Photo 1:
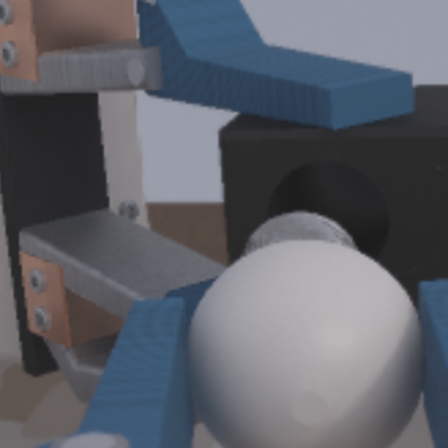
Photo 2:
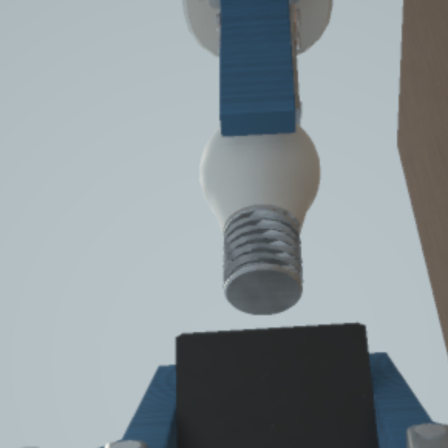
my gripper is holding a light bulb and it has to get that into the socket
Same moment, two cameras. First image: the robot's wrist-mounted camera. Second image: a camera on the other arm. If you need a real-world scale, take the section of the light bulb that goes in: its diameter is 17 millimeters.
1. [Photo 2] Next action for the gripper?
Swing the light bulb's rear end 12 degrees nearer to the camera, pivoting on its leading end. Shift the light bulb 2.9 mm to the left and 1.7 mm further from the camera. Then push it straight in.
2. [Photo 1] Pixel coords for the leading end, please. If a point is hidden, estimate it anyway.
(299, 267)
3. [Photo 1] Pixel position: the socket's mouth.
(327, 221)
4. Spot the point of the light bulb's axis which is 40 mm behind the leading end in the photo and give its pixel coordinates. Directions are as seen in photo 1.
(306, 376)
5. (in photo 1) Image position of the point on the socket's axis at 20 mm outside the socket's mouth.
(301, 261)
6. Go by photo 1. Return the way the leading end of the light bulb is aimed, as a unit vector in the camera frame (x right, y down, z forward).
[-0.01, -0.33, 0.94]
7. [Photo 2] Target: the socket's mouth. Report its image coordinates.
(252, 357)
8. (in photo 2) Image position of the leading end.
(263, 293)
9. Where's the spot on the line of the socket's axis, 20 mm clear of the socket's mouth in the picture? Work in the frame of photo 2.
(248, 269)
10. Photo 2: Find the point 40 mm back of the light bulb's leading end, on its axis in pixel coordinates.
(259, 158)
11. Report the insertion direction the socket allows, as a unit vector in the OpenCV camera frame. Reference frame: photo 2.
[0.04, 0.93, -0.36]
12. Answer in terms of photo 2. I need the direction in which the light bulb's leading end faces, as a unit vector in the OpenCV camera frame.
[0.01, 0.84, -0.55]
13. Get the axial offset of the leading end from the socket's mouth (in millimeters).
13.4 mm
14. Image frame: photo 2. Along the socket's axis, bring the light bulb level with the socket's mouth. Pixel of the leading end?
(266, 353)
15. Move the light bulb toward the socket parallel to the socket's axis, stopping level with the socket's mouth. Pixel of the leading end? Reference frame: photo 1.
(317, 240)
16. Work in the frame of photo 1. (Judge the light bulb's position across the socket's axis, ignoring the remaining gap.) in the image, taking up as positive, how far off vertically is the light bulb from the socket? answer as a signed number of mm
-3.0 mm
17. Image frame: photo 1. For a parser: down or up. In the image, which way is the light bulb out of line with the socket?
down
